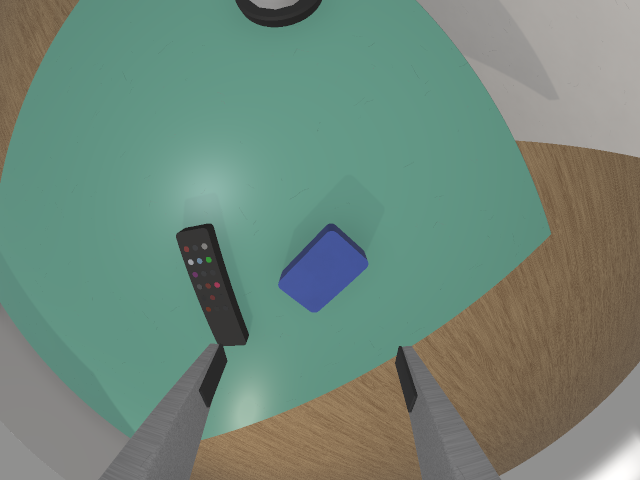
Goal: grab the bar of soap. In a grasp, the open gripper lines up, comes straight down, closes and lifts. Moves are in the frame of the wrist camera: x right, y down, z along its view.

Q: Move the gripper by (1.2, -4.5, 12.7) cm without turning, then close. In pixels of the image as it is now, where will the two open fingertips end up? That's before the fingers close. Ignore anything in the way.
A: (274, 265) and (376, 264)

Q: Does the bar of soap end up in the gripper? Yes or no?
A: Yes

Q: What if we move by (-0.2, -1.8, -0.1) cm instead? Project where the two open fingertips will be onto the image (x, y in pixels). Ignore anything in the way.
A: (218, 326) and (395, 328)

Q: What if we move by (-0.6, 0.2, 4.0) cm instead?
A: (235, 333) and (375, 336)
